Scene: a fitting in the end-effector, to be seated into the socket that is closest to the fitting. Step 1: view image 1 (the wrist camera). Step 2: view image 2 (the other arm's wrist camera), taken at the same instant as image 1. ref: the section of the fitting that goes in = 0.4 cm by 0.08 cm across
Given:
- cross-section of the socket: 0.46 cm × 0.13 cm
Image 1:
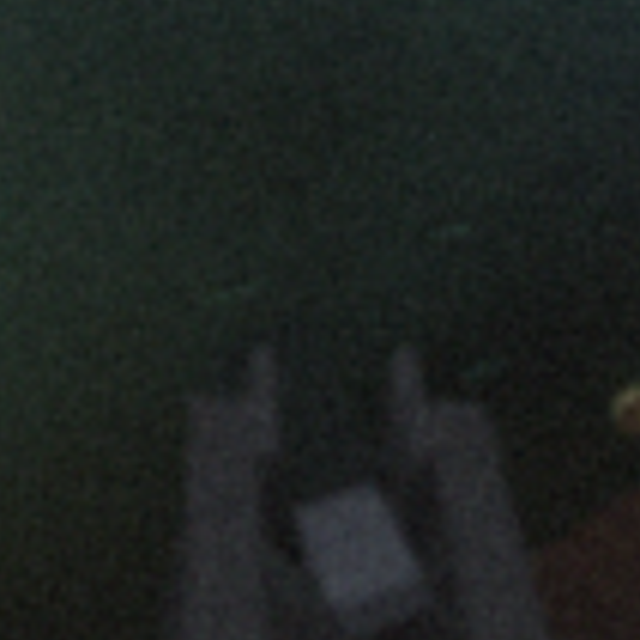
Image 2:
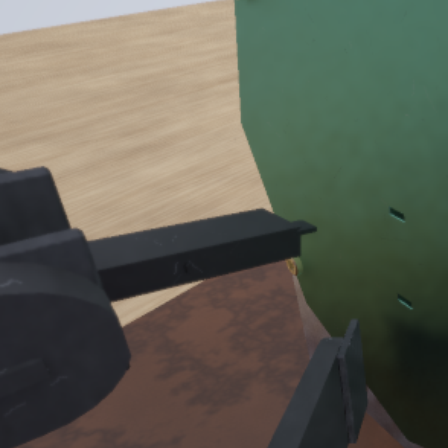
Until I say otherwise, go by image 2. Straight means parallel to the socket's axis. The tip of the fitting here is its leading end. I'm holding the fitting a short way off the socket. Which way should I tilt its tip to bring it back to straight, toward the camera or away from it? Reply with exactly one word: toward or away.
toward

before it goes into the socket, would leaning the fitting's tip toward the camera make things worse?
no

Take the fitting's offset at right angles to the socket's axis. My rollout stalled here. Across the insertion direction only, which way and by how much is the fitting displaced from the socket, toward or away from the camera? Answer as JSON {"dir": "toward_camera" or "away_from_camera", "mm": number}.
{"dir": "toward_camera", "mm": 4.1}

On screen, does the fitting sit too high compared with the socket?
Yes

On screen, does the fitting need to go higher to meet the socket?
No

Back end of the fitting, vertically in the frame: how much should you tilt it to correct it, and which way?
5°, down

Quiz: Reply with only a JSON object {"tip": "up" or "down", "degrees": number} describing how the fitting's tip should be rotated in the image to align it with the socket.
{"tip": "up", "degrees": 5}
